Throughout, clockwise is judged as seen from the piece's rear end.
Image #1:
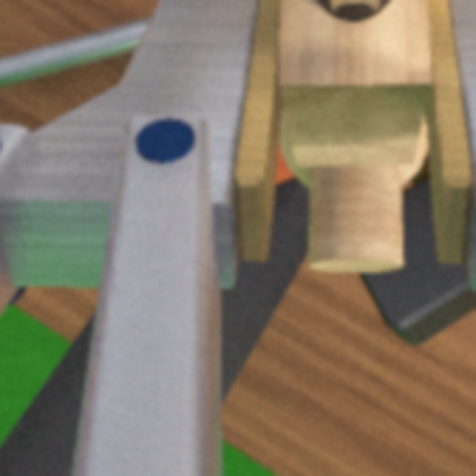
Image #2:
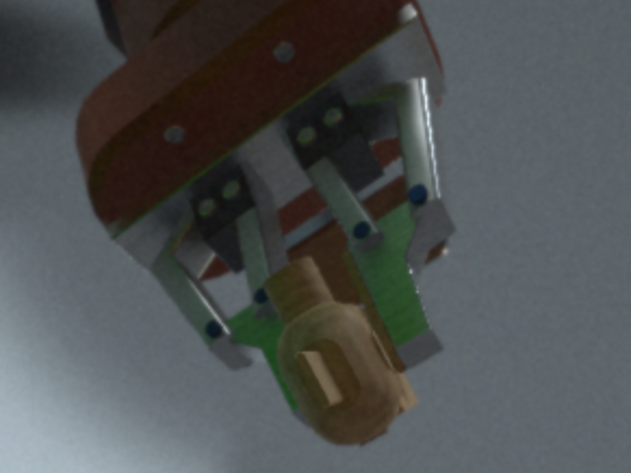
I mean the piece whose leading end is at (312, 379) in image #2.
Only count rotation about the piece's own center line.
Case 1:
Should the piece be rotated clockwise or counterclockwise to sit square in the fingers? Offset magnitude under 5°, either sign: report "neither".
neither
